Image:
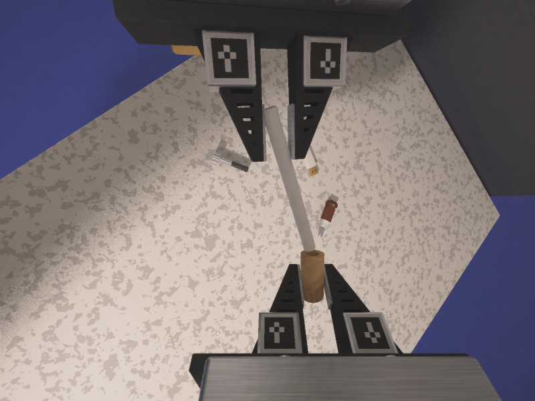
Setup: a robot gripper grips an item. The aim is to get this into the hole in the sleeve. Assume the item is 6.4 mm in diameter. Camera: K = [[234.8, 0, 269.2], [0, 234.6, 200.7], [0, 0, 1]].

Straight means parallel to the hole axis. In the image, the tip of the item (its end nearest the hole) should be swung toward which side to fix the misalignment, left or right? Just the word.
left
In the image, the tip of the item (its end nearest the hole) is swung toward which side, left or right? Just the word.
right
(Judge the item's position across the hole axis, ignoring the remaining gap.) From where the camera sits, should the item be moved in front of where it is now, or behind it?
in front
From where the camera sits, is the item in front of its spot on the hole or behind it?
behind
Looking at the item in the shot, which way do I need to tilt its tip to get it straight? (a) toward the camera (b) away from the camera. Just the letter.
a
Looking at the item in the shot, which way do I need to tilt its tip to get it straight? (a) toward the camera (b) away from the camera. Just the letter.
a
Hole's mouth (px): [312, 253]
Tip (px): [309, 247]
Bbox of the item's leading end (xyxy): [303, 243, 315, 251]
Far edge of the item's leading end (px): [309, 243]
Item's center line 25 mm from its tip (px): [297, 207]
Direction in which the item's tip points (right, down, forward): [0.30, 0.85, 0.43]
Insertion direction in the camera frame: [0.02, 0.99, 0.15]
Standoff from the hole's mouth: 1.7 mm
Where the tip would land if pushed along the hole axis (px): [309, 250]
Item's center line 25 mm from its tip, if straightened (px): [310, 200]
